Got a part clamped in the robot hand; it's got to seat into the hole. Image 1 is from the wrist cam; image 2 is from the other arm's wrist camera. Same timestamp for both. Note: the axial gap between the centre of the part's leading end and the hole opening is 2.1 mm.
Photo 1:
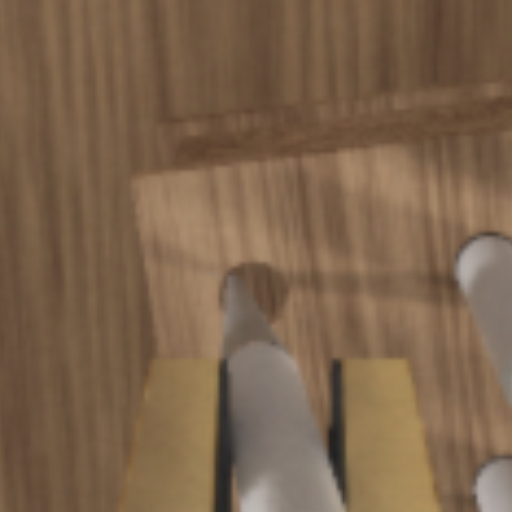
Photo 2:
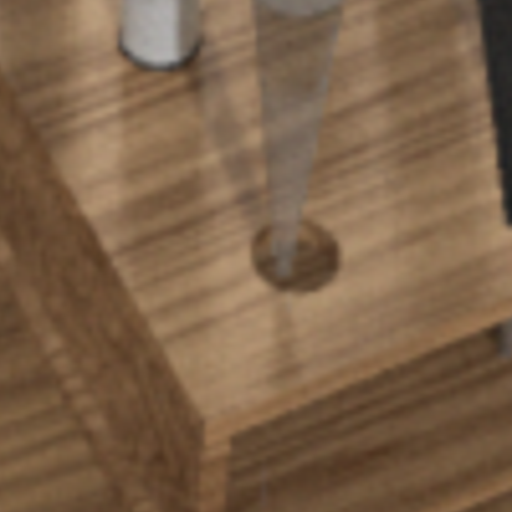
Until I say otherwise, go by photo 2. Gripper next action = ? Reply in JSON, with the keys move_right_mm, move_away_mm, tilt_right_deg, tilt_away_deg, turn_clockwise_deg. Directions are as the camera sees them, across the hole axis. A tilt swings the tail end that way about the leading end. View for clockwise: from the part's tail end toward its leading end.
{"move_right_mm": 1.1, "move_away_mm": 3.2, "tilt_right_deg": 2, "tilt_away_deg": -5, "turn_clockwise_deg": 0}
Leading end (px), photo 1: [233, 280]
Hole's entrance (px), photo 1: [253, 295]
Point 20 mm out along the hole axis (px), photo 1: [251, 344]
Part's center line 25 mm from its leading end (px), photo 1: [249, 342]
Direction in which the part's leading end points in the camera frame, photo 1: [-0.09, -0.38, 0.92]
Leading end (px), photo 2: [282, 269]
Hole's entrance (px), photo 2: [295, 255]
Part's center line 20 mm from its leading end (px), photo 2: [290, 126]
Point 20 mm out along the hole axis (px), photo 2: [311, 128]
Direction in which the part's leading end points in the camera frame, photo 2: [0.04, 0.70, 0.71]
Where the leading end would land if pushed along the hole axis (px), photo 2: [280, 282]
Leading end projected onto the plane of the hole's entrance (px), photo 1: [234, 276]
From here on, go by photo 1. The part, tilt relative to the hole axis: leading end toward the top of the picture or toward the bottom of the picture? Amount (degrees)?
0°
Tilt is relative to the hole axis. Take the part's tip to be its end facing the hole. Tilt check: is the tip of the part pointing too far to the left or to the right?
left
